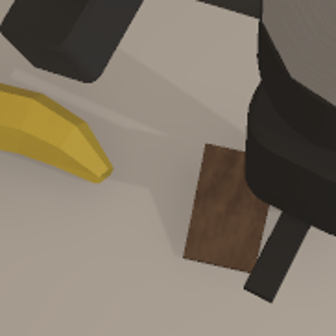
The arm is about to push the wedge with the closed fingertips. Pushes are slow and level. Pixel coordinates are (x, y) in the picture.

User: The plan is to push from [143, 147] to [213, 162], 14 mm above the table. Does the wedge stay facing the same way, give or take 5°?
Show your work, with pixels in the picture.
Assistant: In the picture, it goes mostly right.
The center of mass is at [233, 198].
The push's line passes above the center of mass.
Pushing right, above the center of mass, turns it clockwise.
Answer: No.
